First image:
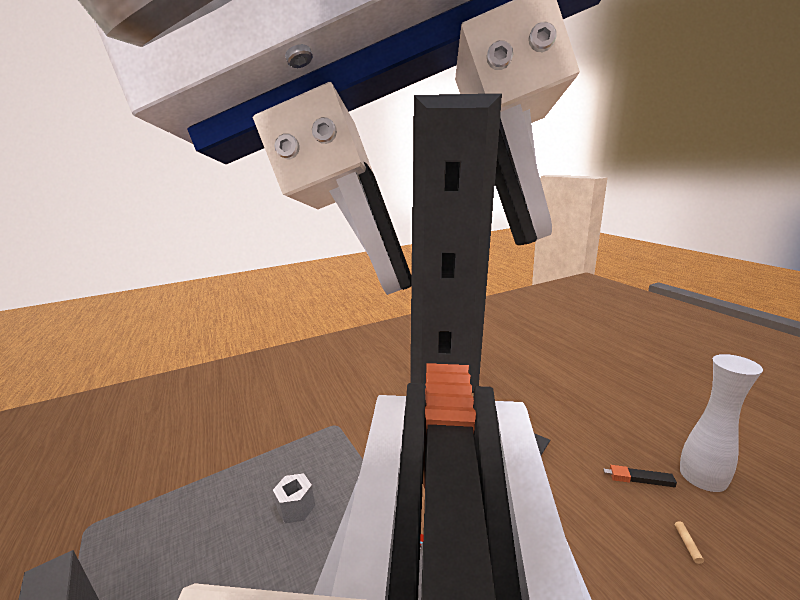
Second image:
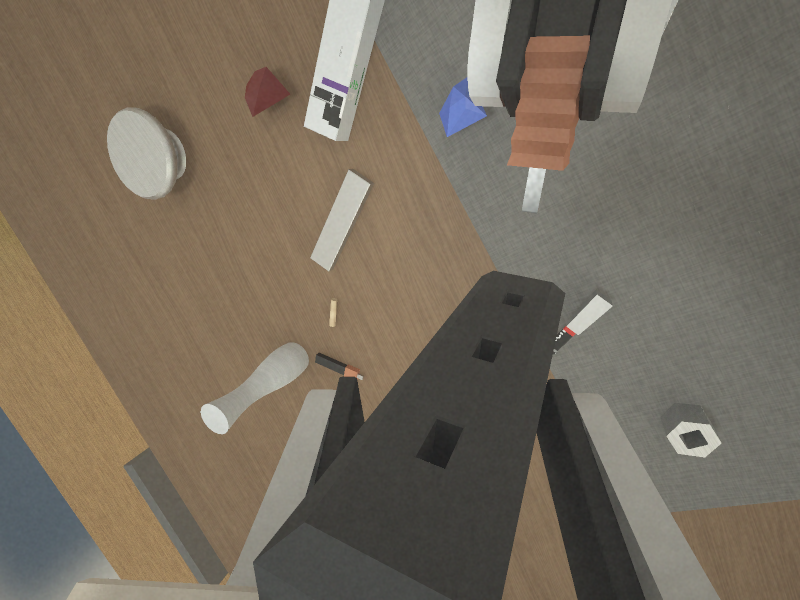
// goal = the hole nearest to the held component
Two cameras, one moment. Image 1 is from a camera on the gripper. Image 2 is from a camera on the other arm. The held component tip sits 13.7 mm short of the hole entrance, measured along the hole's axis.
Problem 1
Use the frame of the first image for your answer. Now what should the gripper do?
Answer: It's lined up and straight, so guide it straight in.
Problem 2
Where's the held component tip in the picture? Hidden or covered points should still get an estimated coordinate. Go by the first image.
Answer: [445, 377]
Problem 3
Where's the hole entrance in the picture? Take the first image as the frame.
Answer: [444, 342]
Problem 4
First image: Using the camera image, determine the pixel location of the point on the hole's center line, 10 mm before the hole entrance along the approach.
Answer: [445, 366]
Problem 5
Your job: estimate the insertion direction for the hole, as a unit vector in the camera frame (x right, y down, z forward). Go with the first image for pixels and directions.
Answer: [0.09, -0.34, 0.94]
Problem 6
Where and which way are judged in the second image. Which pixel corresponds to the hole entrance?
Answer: [513, 298]
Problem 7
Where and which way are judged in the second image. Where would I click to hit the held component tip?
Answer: [531, 209]
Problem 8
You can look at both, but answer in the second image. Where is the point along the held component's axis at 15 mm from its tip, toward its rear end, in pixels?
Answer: [555, 88]
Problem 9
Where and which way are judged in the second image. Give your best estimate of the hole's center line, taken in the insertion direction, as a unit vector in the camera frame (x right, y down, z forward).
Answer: [-0.05, 0.90, 0.42]
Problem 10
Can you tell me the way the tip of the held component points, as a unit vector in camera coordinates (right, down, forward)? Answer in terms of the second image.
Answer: [-0.05, 0.90, 0.42]
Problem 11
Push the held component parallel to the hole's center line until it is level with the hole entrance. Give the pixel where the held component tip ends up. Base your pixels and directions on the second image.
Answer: [514, 298]
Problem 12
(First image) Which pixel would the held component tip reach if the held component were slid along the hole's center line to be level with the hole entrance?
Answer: [444, 343]
